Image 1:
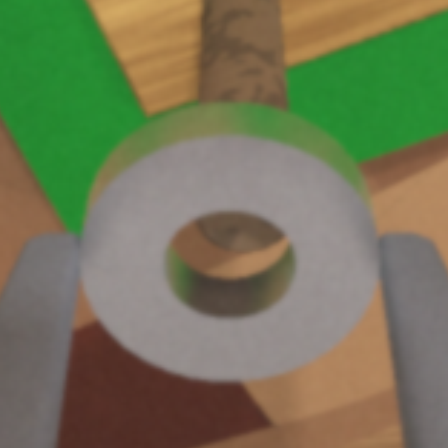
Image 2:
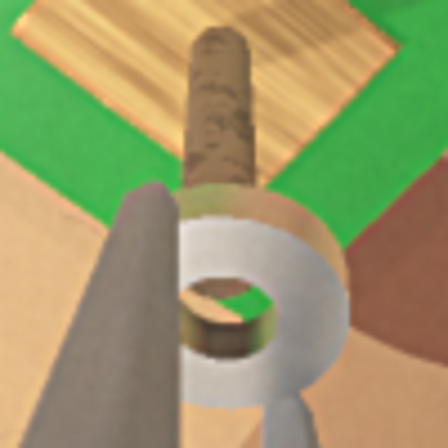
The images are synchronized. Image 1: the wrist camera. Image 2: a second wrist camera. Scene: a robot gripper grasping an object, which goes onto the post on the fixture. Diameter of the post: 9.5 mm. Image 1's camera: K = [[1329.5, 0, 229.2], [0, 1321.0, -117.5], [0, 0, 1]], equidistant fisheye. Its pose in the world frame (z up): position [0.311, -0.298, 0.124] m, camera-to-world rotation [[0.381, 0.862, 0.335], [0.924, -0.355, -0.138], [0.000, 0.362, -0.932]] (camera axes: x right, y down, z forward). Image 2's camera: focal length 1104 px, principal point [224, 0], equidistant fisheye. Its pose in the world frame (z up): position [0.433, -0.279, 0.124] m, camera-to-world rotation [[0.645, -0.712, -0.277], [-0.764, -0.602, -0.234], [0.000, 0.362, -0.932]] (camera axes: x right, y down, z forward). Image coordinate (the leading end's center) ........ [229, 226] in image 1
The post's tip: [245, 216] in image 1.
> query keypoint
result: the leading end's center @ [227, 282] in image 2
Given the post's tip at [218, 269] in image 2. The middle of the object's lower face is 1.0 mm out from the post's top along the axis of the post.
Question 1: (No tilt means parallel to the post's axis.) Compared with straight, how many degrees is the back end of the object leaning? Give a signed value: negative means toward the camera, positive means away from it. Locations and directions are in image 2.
+2°
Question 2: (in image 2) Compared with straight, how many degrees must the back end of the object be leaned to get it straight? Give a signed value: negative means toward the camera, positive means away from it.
-2°
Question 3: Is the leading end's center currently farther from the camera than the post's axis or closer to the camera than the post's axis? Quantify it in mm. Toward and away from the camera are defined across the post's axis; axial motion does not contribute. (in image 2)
1 mm farther
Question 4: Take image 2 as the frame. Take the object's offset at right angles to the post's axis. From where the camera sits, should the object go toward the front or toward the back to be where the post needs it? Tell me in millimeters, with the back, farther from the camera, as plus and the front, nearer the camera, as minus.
-1 mm
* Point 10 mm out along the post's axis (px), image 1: [246, 283]
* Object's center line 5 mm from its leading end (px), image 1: [229, 256]
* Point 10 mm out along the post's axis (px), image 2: [218, 324]
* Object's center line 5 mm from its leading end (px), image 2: [225, 310]
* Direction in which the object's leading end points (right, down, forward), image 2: [0.06, -0.39, 0.92]
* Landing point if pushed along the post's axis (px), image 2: [227, 277]
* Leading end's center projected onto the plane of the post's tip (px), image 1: [229, 220]
